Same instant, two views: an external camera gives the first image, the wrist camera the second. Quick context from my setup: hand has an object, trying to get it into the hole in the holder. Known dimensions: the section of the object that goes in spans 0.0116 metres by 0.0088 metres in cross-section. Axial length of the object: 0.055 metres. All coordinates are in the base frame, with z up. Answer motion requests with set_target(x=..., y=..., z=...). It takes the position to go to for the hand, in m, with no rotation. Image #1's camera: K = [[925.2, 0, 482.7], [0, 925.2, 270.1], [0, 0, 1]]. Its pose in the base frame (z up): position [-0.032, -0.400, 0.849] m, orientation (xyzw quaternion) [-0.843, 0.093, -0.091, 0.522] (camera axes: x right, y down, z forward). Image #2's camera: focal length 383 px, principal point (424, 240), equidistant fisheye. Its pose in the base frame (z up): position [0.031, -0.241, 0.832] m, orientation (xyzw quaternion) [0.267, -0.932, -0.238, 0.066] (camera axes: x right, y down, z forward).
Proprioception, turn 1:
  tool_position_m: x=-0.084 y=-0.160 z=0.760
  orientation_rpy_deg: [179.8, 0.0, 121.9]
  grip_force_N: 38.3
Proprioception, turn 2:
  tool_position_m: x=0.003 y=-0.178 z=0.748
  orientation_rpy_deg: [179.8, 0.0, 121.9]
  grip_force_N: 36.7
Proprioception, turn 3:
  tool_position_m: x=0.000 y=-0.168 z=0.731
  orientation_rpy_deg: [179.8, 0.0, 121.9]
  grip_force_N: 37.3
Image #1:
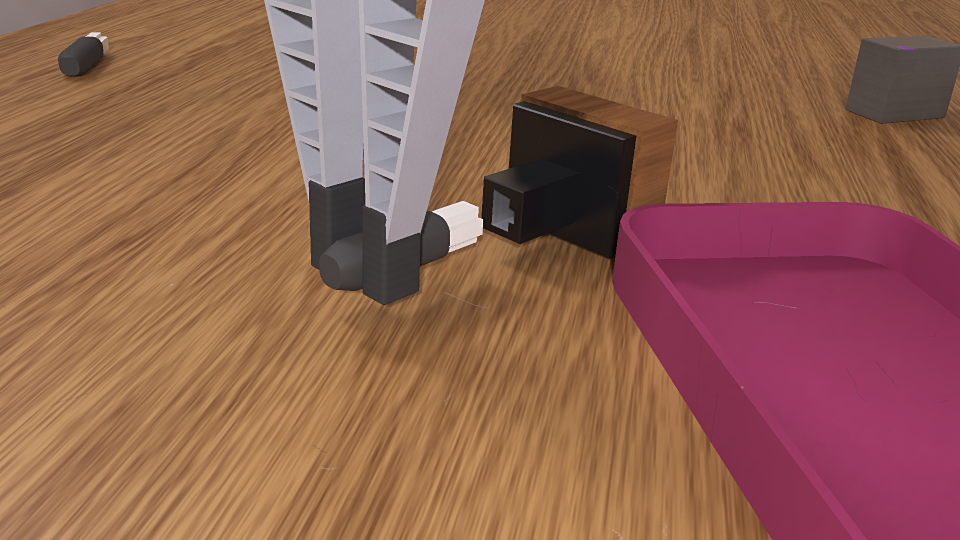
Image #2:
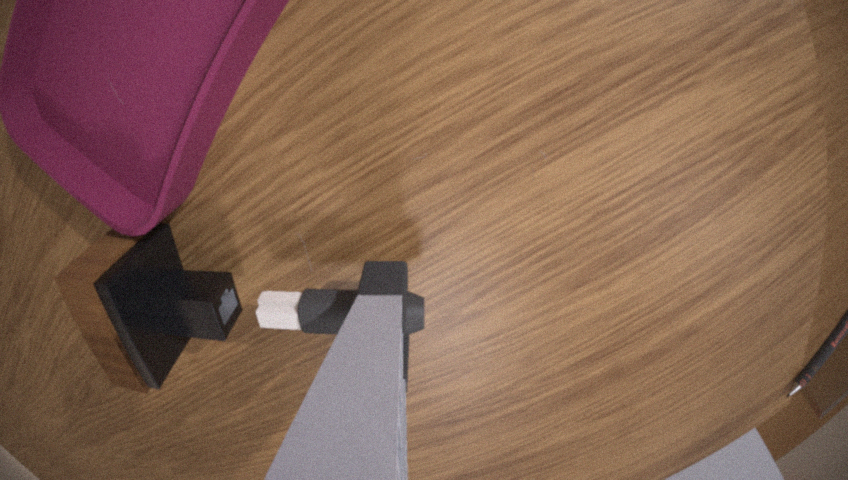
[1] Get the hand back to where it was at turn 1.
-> set_target(x=-0.084, y=-0.160, z=0.760)

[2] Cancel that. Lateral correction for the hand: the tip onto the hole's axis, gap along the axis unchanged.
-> set_target(x=0.000, y=-0.168, z=0.731)
